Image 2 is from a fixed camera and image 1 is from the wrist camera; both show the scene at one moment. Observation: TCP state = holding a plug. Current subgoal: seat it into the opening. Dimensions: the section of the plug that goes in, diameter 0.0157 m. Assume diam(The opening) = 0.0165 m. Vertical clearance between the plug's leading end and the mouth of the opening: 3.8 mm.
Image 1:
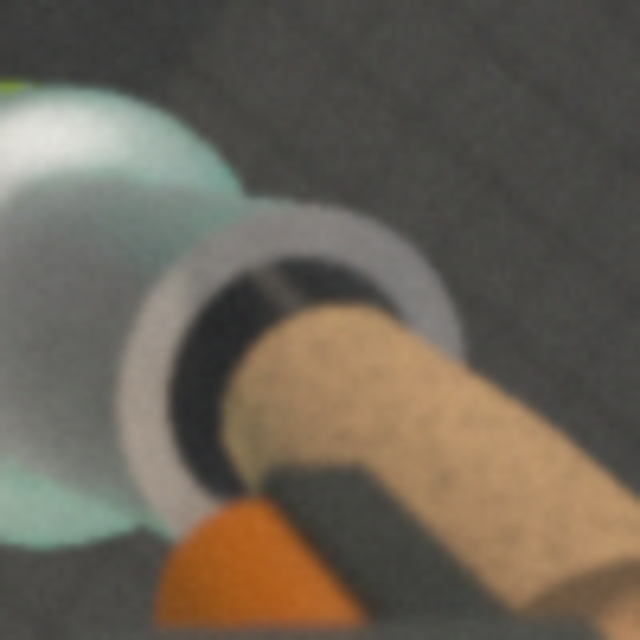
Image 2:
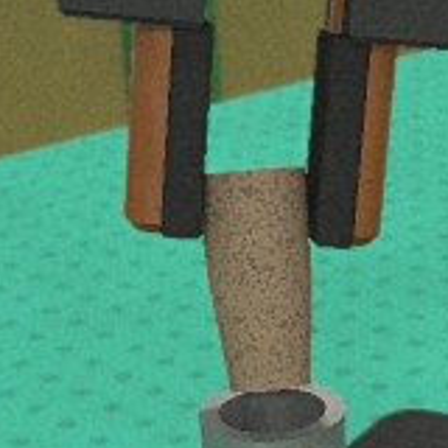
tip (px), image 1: (321, 400)
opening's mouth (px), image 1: (294, 391)
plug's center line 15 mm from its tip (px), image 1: (436, 524)
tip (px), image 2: (271, 387)
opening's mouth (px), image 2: (272, 409)
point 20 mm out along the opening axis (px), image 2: (264, 288)
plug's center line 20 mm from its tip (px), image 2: (258, 256)
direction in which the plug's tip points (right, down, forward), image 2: [0.09, 0.99, 0.09]
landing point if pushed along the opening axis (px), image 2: (272, 409)
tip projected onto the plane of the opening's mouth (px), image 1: (294, 391)

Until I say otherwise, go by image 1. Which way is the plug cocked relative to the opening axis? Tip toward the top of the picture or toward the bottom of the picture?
up

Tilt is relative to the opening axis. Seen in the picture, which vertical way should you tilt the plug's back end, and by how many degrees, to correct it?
Up, 18°

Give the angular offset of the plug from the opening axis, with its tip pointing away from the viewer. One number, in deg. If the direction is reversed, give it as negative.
-7
